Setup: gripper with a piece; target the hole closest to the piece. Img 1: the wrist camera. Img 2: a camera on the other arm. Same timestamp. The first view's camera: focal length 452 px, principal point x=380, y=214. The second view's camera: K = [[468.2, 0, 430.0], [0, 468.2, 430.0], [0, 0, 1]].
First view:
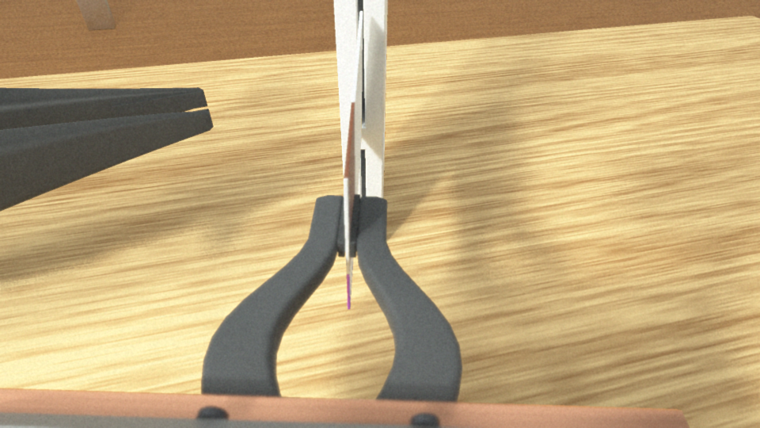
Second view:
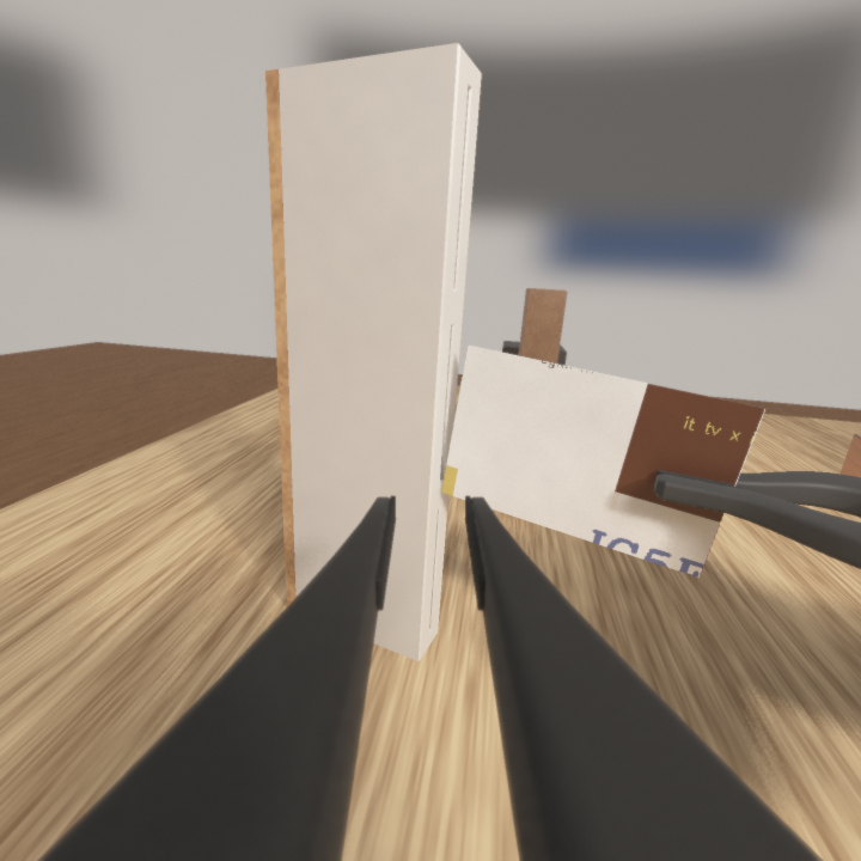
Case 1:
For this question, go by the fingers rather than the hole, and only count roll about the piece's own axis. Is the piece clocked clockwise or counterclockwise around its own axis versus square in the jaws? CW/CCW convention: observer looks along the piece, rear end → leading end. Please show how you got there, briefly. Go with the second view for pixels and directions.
Across its leading end, its midline runs from x=442, y=488 to x=467, y=349
Square in the fingers, that would run from x=443, y=487 to x=466, y=349
So it's rolled about 2° clockwise
So: clockwise
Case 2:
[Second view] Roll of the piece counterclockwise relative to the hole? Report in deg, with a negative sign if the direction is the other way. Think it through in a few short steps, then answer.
Across its leading end, its midline runs from x=442, y=488 to x=467, y=349
Matched to the hole, that would run from x=443, y=487 to x=466, y=349
So it's rolled about 2° clockwise
So: -2
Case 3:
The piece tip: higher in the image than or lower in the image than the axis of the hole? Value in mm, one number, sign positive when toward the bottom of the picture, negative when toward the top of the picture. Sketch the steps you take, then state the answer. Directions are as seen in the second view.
Leading end at x=454, y=422, hole at x=446, y=407
Gap along the axis ≈ 3.2 mm
Pushed straight in, it lands at x=445, y=420
Its miss has a component of 13.5 px toward the bottom of the picture
Scale that way ≈ 2.86 px/mm
Offset = 13.5 / 2.86 = 4.7 mm
So: 4.7
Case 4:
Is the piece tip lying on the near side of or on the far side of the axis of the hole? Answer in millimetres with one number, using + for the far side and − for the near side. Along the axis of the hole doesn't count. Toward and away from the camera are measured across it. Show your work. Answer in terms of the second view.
The second view: leading end at x=454, y=422, hole at x=446, y=407
The first view: leading end at x=360, y=80, hole at x=361, y=64
Let g be the gap along the axis, d the offset away from the second view's camera, and s the offset downward in the second view
s ≈ 4.7 mm
In the second view it looks 3.4 mm out along the axis: 0.94 g + 0.35 d - 0.01 s = 3.4
In the first view it looks 0.6 mm across the axis (right is positive): 0.99 d - 0.14 s = 0.6
Solving: g = 3.2 mm, d = 1.3 mm
So: 1.3
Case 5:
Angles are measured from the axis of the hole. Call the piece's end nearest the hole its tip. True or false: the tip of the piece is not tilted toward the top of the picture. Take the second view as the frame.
False
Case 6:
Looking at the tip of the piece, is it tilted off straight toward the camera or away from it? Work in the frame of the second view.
Toward
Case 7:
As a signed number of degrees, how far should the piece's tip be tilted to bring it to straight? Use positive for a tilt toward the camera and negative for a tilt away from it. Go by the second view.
-2°
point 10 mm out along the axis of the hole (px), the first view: x=359, y=76
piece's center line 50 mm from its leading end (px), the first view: x=354, y=164
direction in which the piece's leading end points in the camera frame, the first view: [0.01, -0.73, 0.68]
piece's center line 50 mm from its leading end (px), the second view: x=601, y=462
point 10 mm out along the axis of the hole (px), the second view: x=473, y=411
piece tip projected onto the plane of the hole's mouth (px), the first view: x=361, y=76
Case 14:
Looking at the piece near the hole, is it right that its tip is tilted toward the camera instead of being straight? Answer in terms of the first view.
Yes
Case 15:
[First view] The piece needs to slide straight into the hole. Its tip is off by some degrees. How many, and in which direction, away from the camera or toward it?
5 degrees, toward the camera.
